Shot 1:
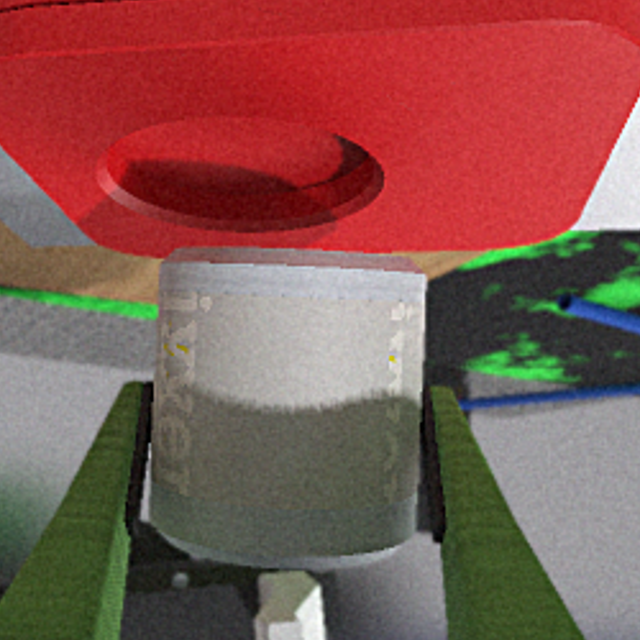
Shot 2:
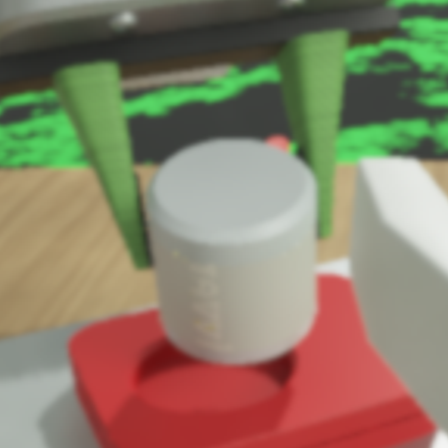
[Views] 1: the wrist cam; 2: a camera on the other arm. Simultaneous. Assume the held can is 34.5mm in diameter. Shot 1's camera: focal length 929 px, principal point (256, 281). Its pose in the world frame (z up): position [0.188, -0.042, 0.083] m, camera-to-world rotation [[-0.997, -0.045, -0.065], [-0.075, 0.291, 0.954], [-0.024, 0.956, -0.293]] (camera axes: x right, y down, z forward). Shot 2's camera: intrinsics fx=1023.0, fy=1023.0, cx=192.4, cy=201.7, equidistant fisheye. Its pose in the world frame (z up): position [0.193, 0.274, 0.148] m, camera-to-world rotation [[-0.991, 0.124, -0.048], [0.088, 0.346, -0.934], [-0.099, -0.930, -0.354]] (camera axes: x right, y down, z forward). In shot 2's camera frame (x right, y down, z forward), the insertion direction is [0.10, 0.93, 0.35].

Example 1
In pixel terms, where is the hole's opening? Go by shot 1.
(240, 183)

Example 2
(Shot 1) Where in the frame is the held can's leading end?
(292, 254)

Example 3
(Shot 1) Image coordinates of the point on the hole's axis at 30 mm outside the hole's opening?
(233, 402)

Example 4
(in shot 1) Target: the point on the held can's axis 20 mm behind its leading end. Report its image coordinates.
(285, 407)

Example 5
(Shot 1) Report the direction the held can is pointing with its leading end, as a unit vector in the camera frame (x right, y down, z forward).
[0.04, -1.00, 0.01]

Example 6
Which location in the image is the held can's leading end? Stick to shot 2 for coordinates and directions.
(237, 314)

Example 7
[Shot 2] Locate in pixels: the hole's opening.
(212, 365)

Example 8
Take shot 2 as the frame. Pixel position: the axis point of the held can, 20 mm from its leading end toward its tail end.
(233, 245)

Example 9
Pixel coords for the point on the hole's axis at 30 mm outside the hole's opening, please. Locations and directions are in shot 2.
(199, 243)

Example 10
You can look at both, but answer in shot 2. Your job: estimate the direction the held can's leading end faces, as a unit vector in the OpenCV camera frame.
[0.07, 0.79, 0.60]

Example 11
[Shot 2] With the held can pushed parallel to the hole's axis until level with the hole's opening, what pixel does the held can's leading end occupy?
(241, 356)

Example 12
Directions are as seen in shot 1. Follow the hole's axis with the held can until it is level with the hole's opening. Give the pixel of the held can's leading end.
(293, 178)

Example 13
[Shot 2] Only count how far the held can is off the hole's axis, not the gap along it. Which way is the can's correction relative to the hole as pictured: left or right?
Left

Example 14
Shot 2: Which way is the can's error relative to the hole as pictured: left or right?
Right

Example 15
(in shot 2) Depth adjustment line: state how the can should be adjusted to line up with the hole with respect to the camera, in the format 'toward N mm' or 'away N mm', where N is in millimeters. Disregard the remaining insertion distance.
toward 3.1 mm

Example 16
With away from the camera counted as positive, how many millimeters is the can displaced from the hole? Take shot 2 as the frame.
3.1 mm

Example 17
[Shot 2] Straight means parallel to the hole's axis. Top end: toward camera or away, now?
toward

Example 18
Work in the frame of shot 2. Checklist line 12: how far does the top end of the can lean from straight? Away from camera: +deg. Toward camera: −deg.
-16°

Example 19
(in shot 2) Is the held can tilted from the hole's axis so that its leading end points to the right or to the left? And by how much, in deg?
1° left

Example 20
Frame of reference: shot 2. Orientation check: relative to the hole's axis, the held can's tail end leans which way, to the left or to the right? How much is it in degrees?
1° right

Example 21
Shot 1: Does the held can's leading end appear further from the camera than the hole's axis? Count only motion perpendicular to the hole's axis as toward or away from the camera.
No
